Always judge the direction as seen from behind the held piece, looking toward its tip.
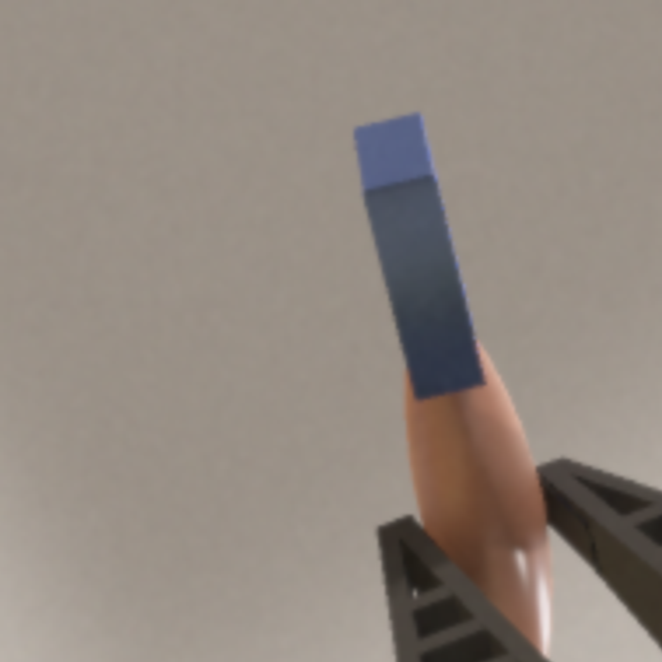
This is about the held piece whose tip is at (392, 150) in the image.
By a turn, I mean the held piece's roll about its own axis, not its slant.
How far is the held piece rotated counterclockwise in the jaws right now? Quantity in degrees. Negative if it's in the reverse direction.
+15.9
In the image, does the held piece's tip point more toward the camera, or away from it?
Toward
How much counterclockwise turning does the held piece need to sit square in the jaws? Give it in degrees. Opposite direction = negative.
-15.9
